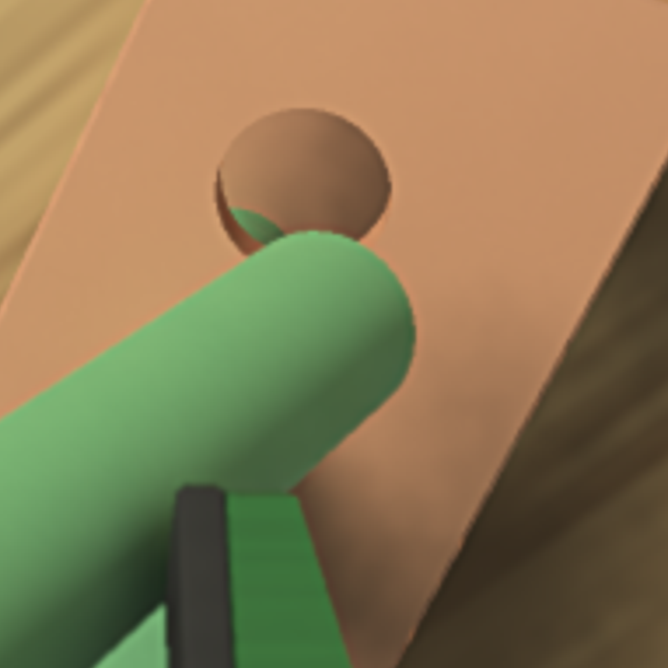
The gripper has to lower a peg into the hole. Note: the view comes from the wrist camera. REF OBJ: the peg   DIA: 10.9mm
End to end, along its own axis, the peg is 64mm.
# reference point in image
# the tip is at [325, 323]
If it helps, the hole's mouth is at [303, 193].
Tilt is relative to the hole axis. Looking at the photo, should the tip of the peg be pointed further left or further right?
It should be pointed further left.
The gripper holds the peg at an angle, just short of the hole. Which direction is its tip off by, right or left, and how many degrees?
Right, 17 degrees
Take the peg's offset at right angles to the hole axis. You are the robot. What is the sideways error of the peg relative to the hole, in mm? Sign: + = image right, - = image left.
+2.6 mm
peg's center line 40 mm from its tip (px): [9, 568]
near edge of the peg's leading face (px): [338, 242]
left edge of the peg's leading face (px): [246, 302]
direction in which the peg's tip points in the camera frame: [0.42, -0.17, 0.89]
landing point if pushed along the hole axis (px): [342, 193]
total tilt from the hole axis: 17 degrees
